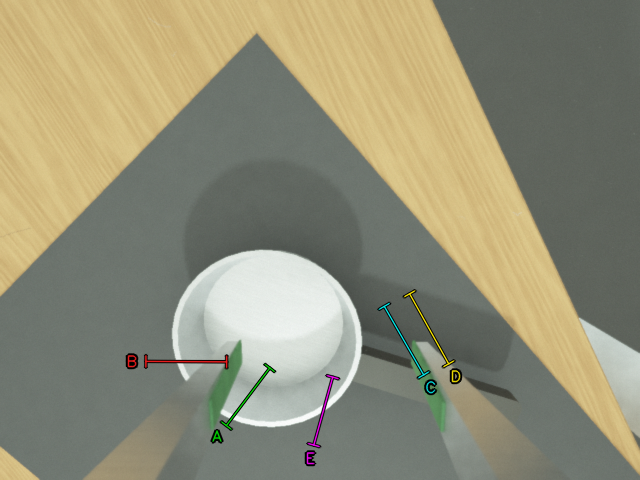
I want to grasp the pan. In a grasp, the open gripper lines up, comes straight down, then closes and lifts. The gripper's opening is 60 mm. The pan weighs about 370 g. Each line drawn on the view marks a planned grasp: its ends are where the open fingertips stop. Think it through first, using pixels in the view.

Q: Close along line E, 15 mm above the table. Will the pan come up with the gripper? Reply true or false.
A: Open fingertips: [313, 445] and [332, 377]
Way in: a finger hits the pan at [339, 394].
Answer: false
